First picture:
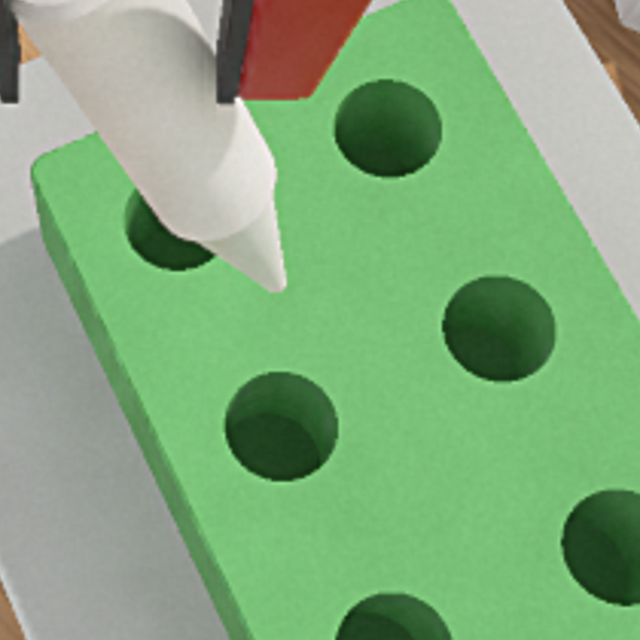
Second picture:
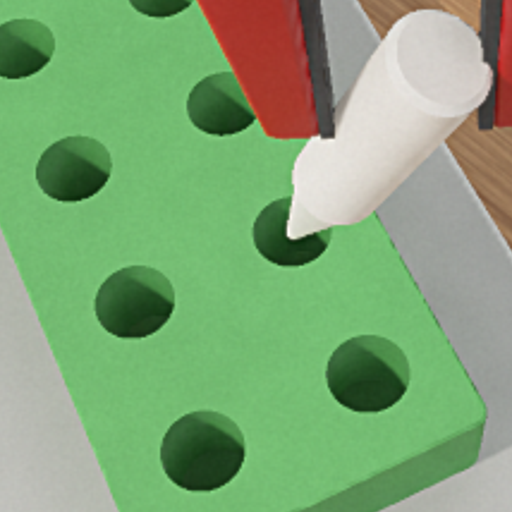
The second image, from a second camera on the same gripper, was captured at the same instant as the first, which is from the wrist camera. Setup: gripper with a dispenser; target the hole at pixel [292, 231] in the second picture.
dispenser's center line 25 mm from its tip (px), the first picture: x=206, y=172
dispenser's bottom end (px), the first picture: x=276, y=284
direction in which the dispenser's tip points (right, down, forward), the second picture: [-0.29, 0.22, 0.93]
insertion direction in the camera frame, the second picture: [0.06, 0.38, 0.92]
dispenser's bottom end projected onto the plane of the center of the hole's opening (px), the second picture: x=303, y=289
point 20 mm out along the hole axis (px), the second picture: x=281, y=172
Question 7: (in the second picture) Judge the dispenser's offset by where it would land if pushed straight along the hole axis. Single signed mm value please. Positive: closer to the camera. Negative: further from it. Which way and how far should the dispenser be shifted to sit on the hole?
-11.7
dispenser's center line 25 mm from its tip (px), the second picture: x=342, y=175
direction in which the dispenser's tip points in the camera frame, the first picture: [0.40, 0.41, 0.82]
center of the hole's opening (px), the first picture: x=281, y=426
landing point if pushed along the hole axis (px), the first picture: x=263, y=338
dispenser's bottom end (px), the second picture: x=293, y=232
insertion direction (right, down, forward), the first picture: [0.05, 0.28, 0.96]
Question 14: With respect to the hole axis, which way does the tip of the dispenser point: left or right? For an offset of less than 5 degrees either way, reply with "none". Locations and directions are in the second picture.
left
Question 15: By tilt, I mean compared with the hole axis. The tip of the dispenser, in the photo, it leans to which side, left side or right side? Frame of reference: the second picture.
left
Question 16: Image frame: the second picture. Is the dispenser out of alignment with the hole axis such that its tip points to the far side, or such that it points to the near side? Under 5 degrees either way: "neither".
far side
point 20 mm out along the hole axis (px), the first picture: x=295, y=383
